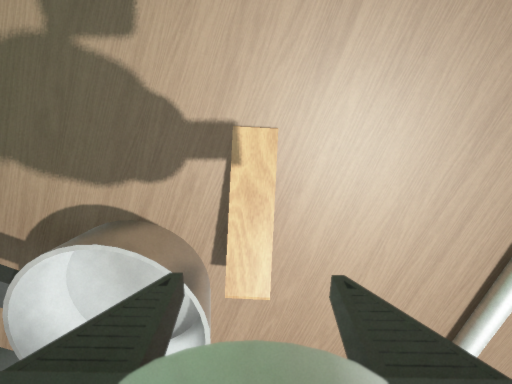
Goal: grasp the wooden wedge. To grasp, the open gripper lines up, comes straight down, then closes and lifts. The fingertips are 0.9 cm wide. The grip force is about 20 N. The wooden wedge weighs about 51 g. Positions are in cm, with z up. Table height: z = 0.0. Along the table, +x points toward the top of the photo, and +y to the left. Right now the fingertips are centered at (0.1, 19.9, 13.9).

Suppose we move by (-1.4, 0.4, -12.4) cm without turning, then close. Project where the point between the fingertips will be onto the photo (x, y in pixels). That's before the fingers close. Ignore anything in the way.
(252, 196)

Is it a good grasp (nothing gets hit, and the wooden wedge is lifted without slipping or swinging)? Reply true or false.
true

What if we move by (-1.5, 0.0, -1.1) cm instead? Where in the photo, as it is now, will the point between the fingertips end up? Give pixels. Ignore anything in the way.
(256, 299)

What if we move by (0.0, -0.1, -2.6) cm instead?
(260, 246)

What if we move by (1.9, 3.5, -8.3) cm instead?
(196, 166)

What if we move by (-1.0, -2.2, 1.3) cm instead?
(330, 341)

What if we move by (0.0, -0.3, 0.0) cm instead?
(265, 285)

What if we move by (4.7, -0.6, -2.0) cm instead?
(274, 133)

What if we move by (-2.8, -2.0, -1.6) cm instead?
(306, 319)

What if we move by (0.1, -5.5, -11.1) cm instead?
(341, 183)
